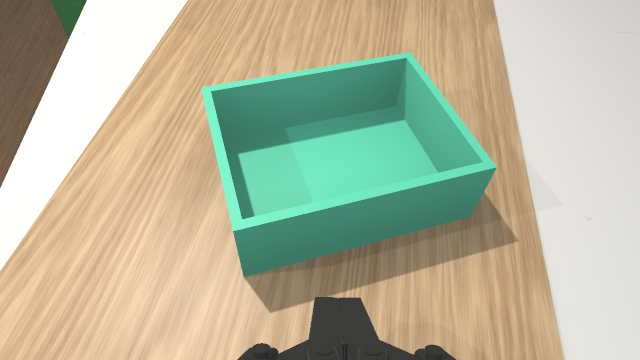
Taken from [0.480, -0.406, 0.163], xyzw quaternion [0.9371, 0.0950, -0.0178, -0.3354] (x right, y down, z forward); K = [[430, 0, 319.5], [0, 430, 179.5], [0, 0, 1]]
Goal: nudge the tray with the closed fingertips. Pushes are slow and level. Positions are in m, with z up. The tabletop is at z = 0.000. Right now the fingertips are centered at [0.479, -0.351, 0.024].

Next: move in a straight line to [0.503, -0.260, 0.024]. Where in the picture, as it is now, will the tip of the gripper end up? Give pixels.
[421, 139]

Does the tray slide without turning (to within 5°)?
No.

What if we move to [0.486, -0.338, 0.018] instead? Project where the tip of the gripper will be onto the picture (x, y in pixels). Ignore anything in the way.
[360, 295]

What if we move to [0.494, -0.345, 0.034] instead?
[387, 299]

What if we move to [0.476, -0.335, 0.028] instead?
[336, 269]

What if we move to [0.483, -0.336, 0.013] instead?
[352, 295]

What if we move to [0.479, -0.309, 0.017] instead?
[353, 227]
